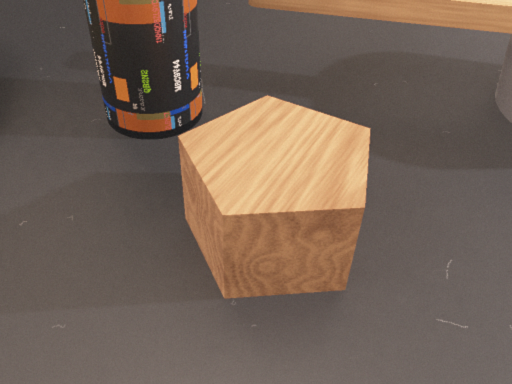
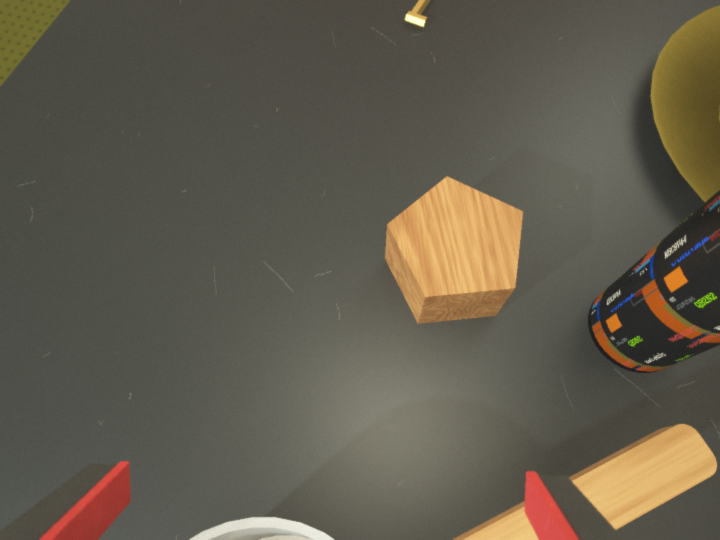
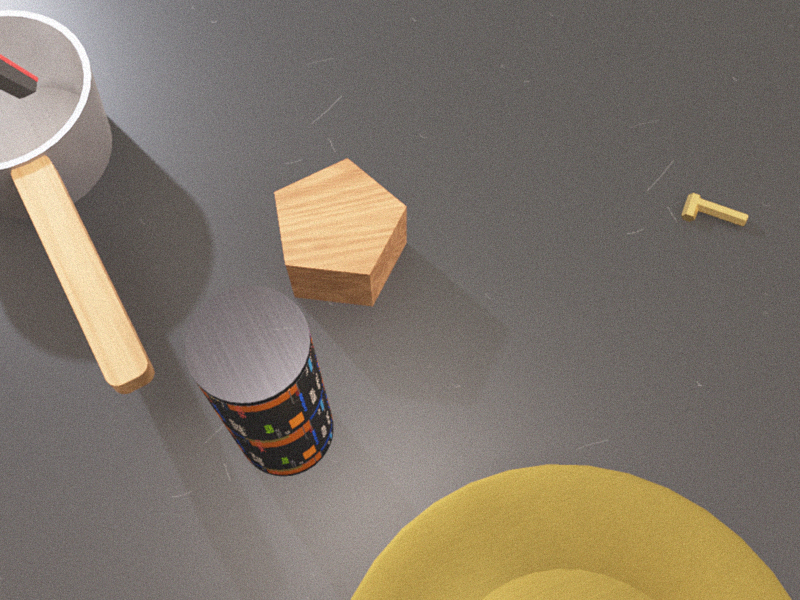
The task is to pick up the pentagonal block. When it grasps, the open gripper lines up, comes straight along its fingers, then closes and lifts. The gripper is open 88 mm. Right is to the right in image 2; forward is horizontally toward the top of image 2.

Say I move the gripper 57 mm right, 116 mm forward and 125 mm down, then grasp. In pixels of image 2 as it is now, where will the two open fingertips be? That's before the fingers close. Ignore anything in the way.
(373, 254) and (536, 256)

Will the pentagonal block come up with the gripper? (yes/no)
yes

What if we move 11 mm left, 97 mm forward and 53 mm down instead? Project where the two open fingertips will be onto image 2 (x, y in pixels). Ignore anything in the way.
(205, 221) and (425, 224)
